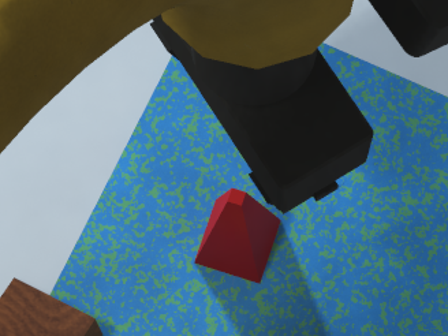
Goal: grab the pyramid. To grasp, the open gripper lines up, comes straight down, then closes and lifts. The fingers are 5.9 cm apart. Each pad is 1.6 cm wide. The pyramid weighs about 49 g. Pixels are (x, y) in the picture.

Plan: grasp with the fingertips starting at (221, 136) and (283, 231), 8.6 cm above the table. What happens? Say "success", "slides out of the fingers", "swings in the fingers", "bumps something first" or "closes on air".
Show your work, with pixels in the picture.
Way in: clear.
The fingers overlap it by 0.3 cm from their tips.
They meet a corner or a slope.
That's too steep for friction to hold.
Answer: slides out of the fingers
